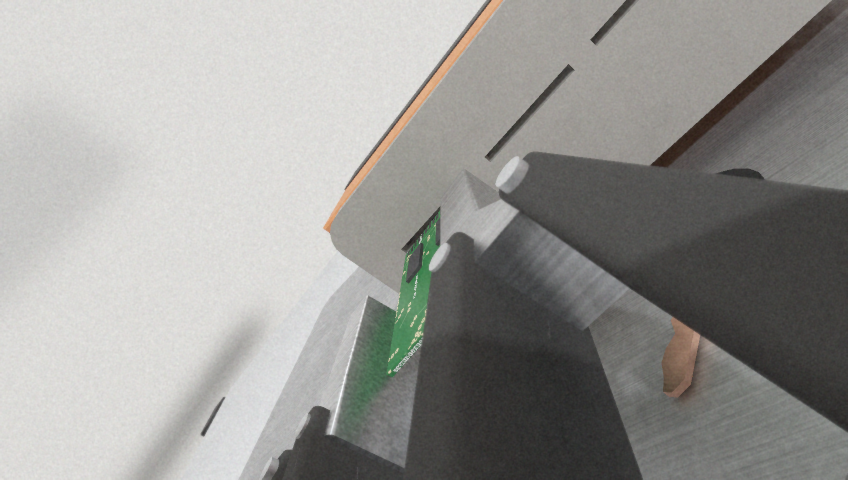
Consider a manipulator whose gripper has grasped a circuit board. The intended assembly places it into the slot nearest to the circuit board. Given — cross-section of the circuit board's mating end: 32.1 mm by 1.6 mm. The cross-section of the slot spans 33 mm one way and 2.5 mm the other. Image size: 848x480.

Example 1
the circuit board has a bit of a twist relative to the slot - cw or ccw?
ccw
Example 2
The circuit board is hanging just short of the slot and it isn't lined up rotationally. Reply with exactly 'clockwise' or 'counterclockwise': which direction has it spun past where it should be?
counterclockwise
